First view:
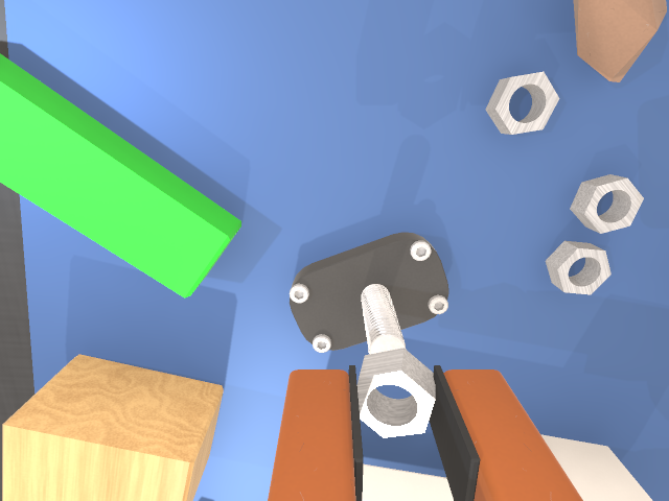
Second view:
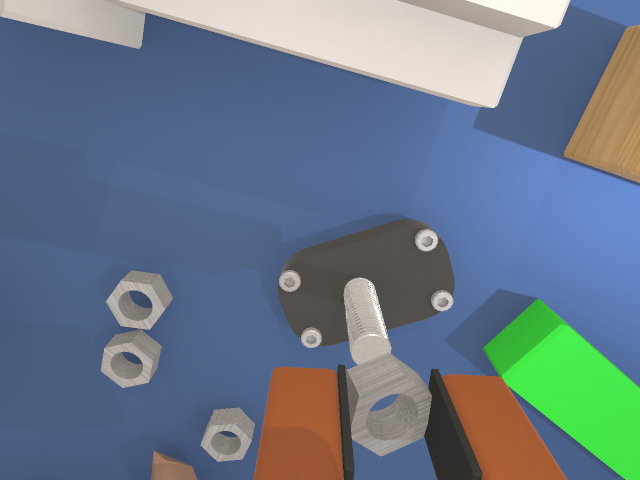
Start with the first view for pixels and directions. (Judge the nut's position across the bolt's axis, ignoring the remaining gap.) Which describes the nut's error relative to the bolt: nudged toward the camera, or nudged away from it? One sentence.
It's nudged toward the camera.

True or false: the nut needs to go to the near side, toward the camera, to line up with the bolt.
False

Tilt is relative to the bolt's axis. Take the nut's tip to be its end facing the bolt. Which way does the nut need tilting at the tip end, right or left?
Left

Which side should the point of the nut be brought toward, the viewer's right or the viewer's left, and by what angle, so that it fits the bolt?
The viewer's left, 13°

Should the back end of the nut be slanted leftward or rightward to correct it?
It should be slanted rightward.
